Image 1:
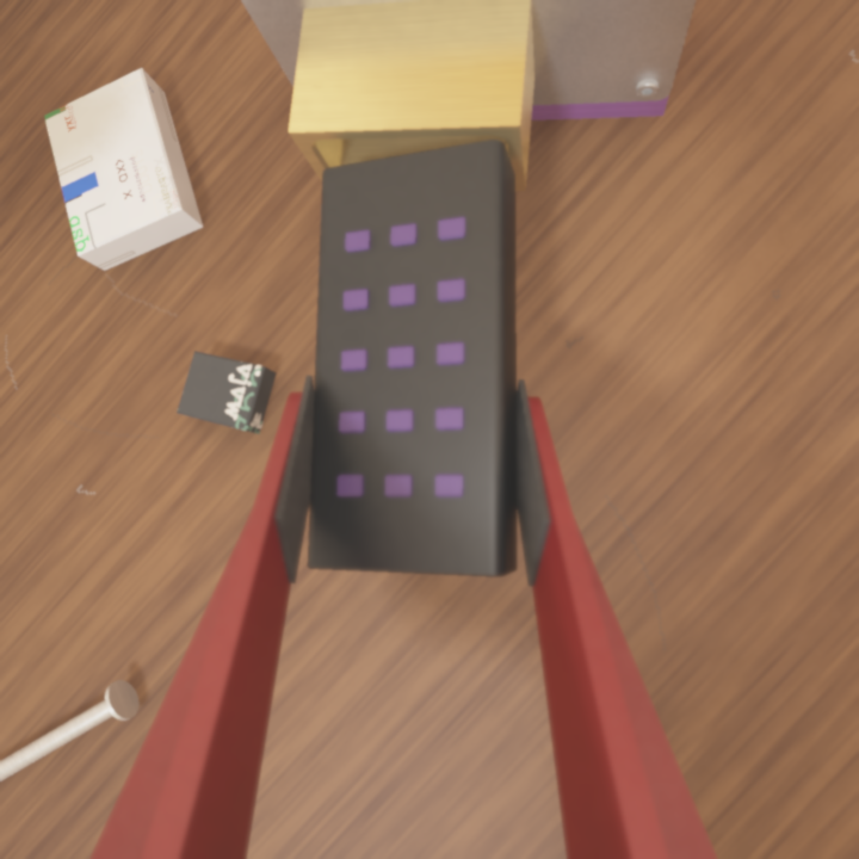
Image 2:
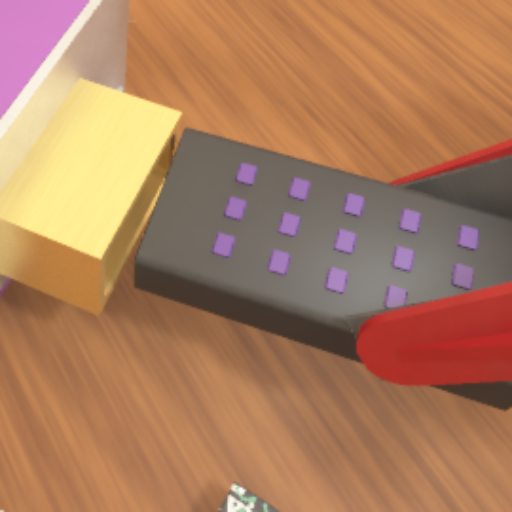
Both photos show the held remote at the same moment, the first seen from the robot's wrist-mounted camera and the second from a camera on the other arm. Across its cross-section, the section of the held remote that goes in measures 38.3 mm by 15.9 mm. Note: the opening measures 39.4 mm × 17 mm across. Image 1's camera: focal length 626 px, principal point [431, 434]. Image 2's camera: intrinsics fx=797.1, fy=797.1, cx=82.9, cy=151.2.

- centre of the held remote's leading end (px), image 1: [419, 174]
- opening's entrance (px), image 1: [413, 163]
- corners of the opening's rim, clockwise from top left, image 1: [310, 142], [502, 137], [508, 183], [338, 185]
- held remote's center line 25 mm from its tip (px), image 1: [417, 289]
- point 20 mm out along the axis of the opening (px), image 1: [404, 253]
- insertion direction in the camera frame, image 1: [0.09, -0.99, 0.11]
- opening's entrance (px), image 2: [141, 211]
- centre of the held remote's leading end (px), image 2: [160, 205]
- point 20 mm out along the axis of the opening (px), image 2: [222, 242]
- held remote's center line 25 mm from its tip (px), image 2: [265, 237]
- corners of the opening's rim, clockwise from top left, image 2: [175, 131], [169, 175], [105, 296], [107, 255]
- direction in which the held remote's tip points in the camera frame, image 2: [-0.93, -0.28, 0.24]
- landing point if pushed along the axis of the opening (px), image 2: [145, 199]
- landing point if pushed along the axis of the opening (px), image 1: [420, 157]
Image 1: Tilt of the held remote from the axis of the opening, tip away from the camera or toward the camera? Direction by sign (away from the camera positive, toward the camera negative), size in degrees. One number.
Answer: 1.2
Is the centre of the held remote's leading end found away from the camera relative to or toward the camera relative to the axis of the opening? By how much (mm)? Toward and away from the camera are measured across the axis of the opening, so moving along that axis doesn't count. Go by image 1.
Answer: 3 mm toward
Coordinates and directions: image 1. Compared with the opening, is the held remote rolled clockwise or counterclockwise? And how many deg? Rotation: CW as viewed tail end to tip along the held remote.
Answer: 6.7 deg counterclockwise
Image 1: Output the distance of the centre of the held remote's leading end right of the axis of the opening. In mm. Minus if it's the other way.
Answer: 1
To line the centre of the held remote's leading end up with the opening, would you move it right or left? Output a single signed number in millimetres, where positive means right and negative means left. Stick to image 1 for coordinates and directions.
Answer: -1
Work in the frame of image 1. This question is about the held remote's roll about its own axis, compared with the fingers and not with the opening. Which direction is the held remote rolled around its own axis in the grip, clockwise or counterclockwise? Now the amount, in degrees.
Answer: 19.2 deg counterclockwise
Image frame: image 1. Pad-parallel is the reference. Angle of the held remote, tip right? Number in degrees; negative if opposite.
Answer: 0.0
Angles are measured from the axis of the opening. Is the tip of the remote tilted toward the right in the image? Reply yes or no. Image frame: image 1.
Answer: no
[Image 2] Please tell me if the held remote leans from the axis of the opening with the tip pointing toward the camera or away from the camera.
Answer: toward
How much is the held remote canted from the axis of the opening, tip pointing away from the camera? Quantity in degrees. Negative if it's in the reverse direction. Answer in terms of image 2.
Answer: -2.7
